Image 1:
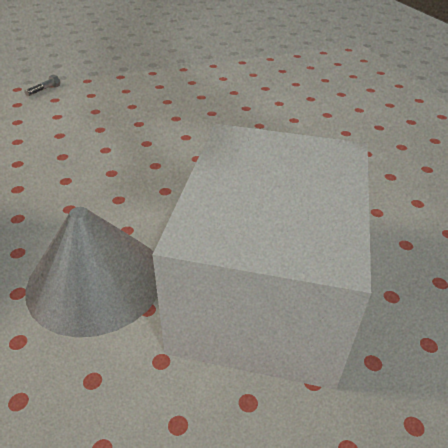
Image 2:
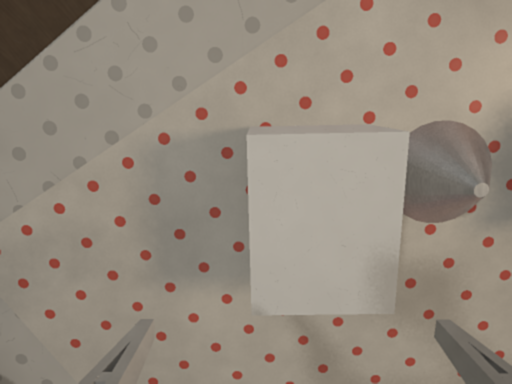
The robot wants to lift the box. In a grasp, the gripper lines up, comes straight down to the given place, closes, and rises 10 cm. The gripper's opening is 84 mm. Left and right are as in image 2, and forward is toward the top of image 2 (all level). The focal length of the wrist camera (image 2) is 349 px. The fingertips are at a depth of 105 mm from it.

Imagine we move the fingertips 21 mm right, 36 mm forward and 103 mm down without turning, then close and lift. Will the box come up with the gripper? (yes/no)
yes

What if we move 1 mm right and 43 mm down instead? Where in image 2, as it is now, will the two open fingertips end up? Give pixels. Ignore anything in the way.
[187, 264] and [388, 264]

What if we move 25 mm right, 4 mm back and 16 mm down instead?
[241, 307] and [483, 308]
